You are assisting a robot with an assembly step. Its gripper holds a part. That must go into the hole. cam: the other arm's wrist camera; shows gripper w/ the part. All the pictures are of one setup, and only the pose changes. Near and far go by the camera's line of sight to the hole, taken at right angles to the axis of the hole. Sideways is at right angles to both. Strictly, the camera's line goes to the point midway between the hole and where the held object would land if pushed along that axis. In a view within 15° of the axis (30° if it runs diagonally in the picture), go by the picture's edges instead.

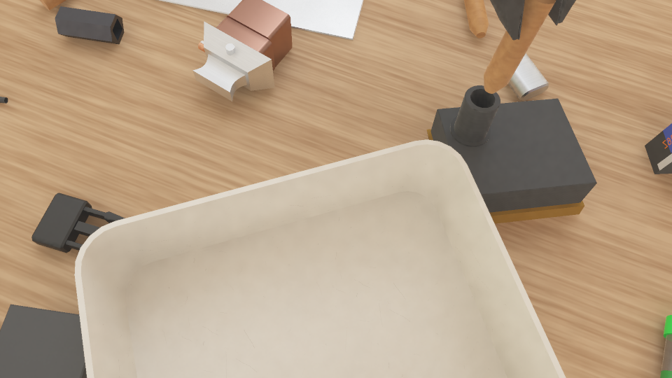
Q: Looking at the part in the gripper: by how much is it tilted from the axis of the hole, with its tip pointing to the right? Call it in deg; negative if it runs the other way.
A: -5
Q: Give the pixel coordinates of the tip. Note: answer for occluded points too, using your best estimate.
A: (489, 89)

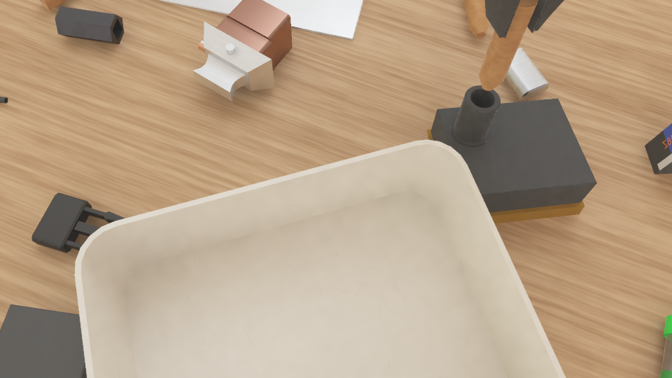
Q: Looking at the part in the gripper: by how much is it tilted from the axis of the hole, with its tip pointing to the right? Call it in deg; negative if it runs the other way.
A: 0
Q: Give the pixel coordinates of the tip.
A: (487, 86)

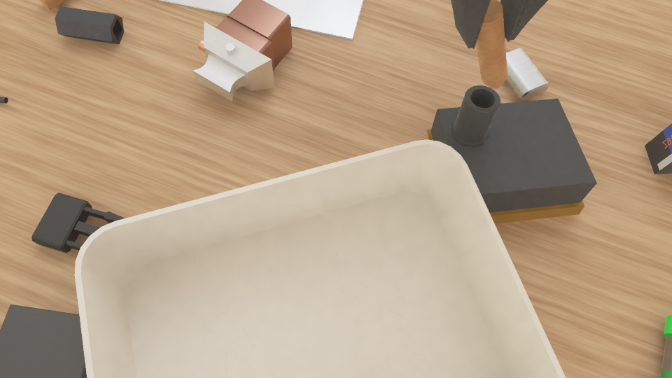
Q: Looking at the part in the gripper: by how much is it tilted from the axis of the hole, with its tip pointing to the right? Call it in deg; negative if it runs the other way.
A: 16
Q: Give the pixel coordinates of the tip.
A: (495, 84)

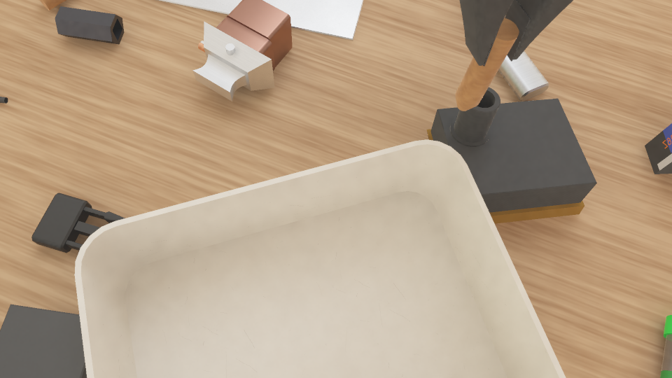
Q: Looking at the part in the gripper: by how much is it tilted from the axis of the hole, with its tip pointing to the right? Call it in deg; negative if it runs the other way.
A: -6
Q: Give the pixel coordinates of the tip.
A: (462, 106)

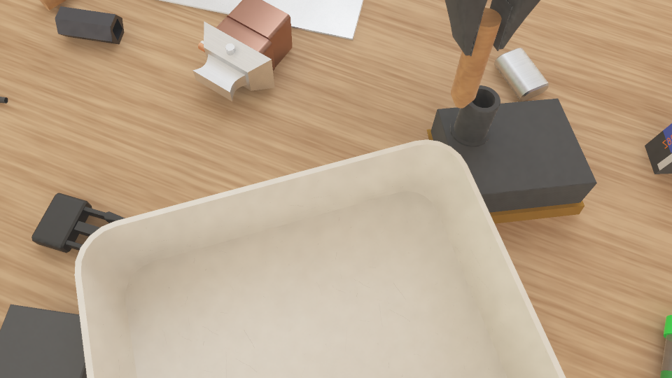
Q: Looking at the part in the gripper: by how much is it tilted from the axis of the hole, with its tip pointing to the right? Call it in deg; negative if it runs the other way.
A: 2
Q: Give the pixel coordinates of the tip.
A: (460, 103)
